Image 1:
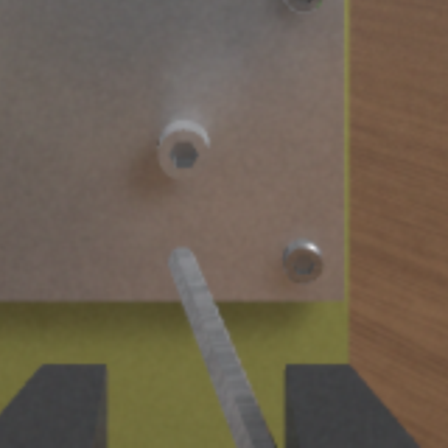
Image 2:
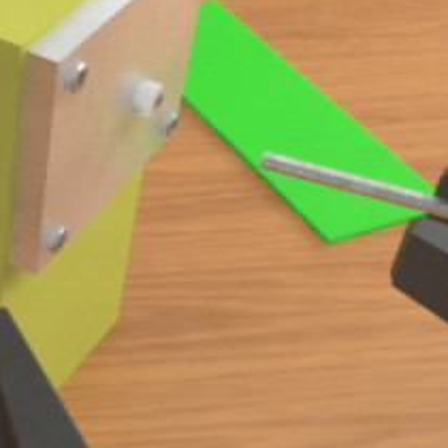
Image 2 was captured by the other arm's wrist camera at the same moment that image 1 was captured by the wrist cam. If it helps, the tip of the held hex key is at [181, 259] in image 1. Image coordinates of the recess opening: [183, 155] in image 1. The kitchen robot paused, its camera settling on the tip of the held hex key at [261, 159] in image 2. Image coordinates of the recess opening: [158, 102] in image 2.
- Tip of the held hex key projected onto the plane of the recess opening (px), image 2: [155, 119]
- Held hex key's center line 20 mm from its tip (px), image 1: [220, 358]
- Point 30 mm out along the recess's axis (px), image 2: [308, 158]
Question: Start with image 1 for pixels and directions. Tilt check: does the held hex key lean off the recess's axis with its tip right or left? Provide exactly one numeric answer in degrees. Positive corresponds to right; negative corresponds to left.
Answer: -11.3
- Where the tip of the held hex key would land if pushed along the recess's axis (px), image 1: [183, 185]
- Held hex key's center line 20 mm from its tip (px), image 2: [371, 189]
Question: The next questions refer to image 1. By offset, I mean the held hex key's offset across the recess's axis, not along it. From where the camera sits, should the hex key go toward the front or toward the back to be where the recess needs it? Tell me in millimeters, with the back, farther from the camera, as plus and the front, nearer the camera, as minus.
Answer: -3.9 mm
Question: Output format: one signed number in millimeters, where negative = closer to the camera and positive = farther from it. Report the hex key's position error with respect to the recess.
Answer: 3.9
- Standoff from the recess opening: 21.8 mm
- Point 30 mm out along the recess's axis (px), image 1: [180, 257]
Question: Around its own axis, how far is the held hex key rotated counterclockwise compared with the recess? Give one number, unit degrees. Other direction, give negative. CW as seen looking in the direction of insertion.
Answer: 0.0
